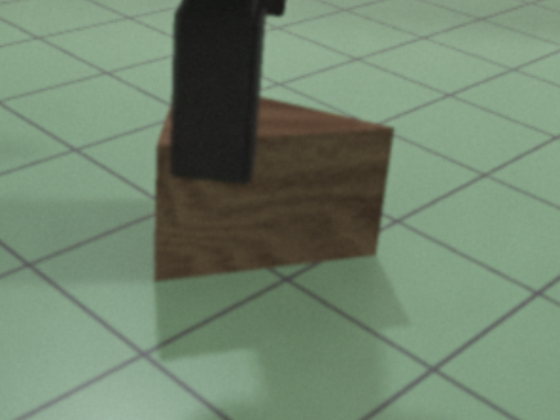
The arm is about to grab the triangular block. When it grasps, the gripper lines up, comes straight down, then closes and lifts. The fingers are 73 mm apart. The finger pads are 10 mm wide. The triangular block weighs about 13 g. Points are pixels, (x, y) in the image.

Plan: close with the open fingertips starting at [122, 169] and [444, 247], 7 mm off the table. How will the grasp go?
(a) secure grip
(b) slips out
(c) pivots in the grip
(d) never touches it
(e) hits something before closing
a
